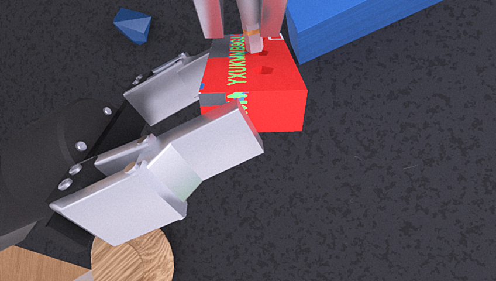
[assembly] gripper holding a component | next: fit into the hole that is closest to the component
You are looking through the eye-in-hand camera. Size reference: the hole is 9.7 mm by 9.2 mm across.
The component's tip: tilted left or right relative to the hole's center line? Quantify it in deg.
Right, 9°
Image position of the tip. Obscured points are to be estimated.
[255, 49]
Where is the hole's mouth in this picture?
[259, 52]
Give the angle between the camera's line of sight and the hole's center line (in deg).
71°
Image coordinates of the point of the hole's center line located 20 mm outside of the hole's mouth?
[260, 6]
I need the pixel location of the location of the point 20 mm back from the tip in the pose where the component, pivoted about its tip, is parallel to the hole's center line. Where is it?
[255, 3]
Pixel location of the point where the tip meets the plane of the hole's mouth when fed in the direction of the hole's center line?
[255, 52]
